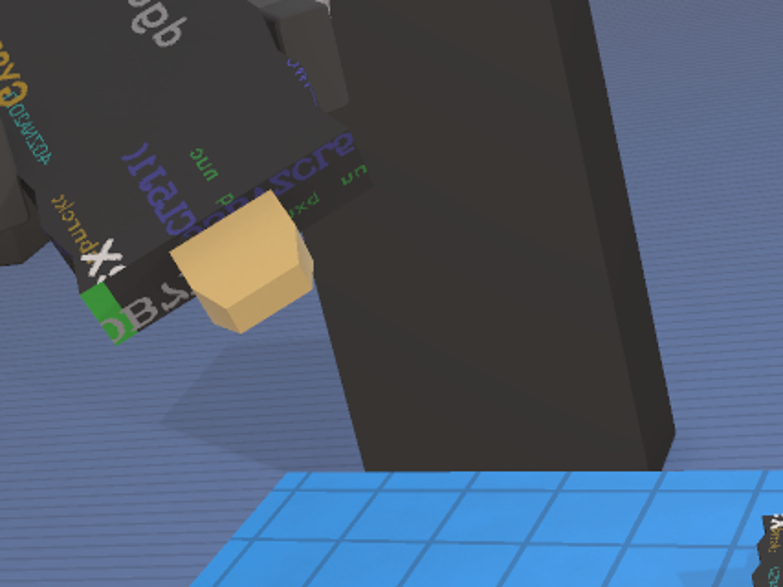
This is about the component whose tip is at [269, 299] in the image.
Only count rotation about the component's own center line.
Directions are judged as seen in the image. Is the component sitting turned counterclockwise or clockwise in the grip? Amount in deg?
17.7 degrees counterclockwise
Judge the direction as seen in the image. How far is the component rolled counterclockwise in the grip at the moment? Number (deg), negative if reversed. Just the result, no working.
17.7
